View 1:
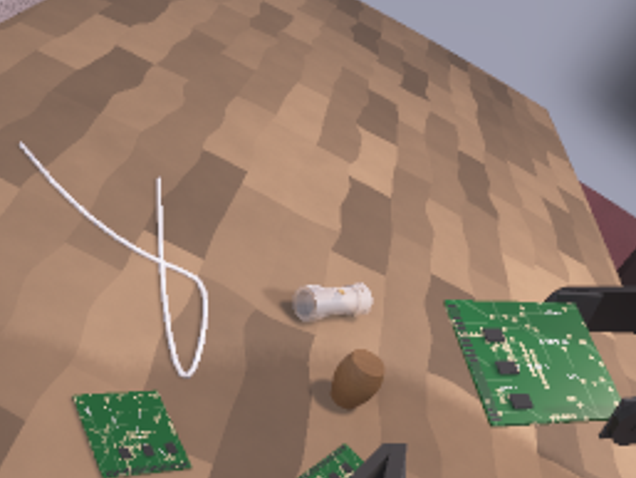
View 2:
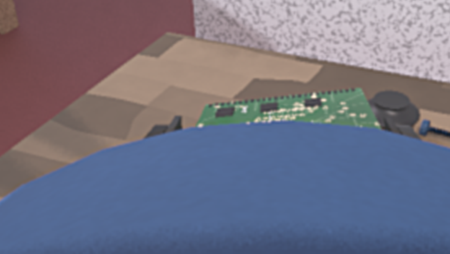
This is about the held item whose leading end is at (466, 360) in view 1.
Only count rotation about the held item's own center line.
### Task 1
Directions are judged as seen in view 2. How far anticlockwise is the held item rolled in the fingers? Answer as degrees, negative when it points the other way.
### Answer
7
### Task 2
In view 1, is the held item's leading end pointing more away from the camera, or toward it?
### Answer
toward
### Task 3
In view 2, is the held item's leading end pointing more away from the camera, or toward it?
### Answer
away
